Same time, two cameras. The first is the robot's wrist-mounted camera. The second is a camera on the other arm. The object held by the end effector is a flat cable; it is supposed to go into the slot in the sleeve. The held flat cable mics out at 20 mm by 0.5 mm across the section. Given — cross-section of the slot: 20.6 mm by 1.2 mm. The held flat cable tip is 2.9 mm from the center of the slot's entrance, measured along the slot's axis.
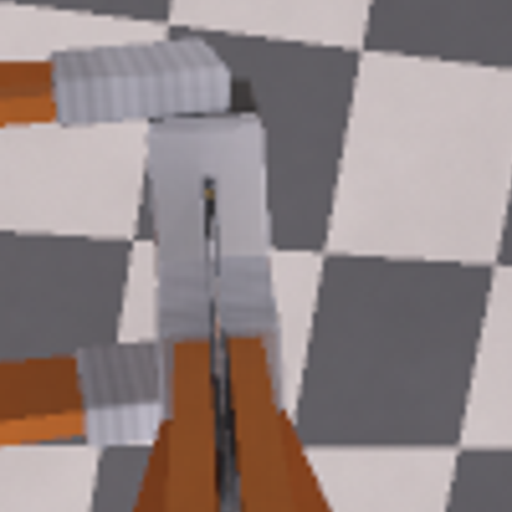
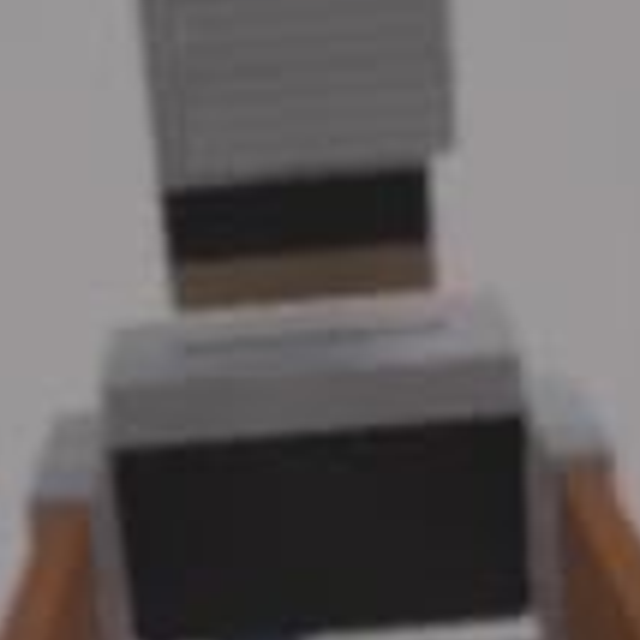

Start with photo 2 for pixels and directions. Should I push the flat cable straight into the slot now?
Yes. It's lined up and straight, so guide it straight in.
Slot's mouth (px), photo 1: [214, 274]
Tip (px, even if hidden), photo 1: [214, 283]
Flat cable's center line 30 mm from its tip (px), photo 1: [222, 405]
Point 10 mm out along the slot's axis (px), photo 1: [216, 308]
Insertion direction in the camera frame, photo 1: [-0.01, -0.26, 0.97]
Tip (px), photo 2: [304, 302]
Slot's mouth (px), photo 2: [307, 337]
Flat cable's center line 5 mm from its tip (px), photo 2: [299, 240]
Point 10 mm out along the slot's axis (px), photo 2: [296, 213]
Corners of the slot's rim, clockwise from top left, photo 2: [173, 345], [441, 322], [443, 328], [172, 351]
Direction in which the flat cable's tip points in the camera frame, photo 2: [0.09, 0.92, 0.37]
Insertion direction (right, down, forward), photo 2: [0.09, 0.92, 0.37]
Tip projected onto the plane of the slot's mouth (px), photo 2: [307, 337]
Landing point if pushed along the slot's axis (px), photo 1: [214, 274]
